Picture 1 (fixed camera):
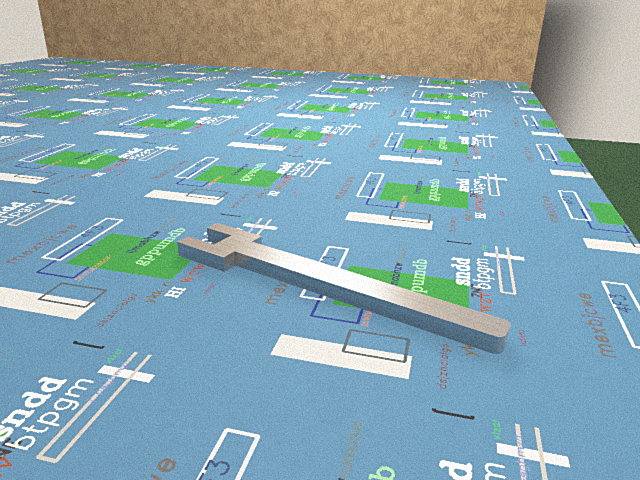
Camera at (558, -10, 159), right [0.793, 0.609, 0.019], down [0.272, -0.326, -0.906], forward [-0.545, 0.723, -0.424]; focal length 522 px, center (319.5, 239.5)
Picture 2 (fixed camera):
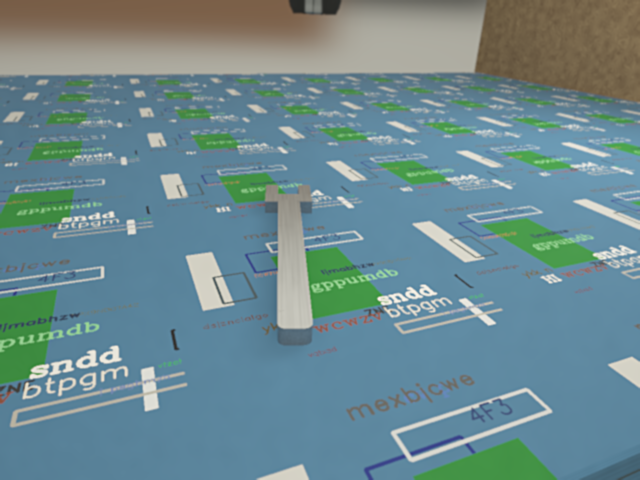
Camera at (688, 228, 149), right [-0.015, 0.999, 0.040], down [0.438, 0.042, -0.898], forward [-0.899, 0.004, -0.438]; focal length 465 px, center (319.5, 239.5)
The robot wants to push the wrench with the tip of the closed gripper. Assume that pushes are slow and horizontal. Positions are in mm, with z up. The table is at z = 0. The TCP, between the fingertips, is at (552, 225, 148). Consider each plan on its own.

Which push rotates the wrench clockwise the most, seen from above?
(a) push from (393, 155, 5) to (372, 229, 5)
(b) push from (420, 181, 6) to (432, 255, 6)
(a)

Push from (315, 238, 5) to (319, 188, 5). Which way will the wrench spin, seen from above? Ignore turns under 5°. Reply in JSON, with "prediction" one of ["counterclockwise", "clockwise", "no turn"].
{"prediction": "counterclockwise"}

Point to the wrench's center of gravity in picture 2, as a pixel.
(290, 236)

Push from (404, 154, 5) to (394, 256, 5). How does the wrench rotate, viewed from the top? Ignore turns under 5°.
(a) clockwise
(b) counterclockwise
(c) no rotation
b

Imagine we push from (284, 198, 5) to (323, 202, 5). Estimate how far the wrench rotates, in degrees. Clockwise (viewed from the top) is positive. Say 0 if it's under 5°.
0

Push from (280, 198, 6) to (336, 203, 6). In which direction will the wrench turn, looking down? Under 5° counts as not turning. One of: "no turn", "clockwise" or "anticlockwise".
no turn
